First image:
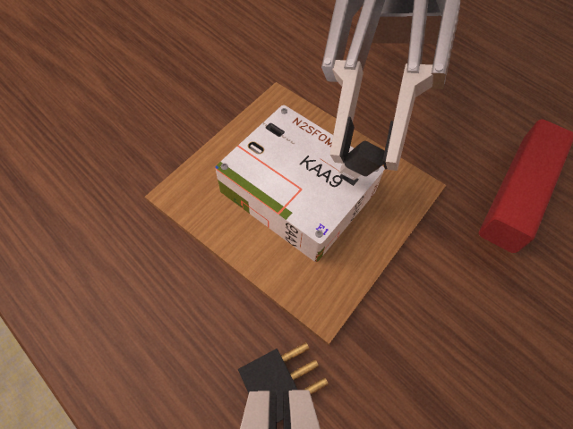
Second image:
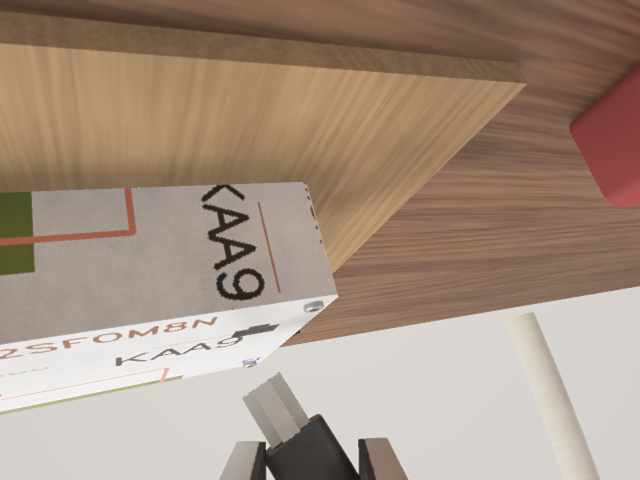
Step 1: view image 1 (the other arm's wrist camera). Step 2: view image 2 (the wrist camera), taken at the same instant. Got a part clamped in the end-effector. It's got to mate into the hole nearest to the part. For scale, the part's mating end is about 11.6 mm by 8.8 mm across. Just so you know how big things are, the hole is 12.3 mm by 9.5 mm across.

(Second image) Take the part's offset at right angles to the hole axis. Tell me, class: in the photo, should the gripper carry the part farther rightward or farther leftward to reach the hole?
It should carry it farther rightward.
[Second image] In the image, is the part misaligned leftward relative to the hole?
Yes
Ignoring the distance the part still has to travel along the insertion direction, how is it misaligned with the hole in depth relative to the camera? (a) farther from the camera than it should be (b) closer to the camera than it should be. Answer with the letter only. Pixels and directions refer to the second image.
a
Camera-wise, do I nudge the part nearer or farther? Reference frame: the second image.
nearer
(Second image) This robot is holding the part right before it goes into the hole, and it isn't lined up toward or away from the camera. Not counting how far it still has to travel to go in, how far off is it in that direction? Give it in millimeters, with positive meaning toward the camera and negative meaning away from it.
-5.3 mm
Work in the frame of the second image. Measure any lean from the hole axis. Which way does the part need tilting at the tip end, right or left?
Right
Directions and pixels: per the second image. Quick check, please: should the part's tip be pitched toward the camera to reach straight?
No
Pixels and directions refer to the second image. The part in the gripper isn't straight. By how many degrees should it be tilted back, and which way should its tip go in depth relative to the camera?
7°, tip away from the camera
